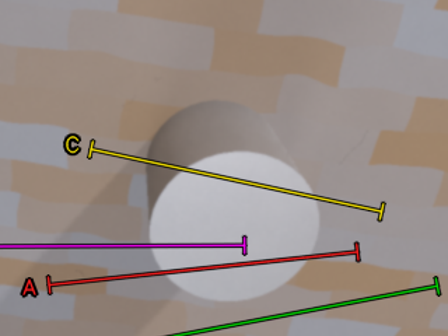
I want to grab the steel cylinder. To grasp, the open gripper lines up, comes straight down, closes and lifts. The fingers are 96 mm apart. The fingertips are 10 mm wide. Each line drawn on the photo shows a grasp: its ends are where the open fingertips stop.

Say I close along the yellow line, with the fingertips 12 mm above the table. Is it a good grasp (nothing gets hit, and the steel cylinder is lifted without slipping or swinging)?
Yes.
